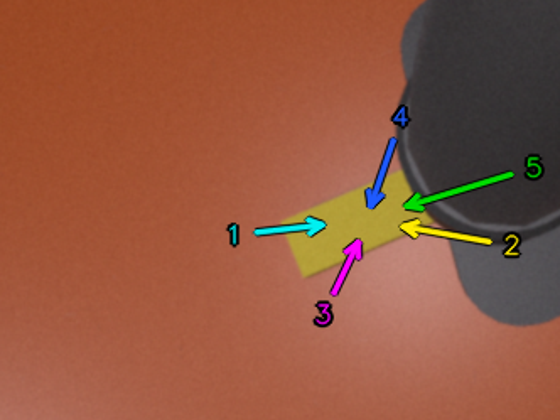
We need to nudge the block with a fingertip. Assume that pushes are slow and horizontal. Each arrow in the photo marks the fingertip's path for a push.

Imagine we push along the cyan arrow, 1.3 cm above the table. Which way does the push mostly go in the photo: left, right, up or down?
right

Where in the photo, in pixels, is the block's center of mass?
(366, 219)

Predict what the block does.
It slides along with almost no turn.
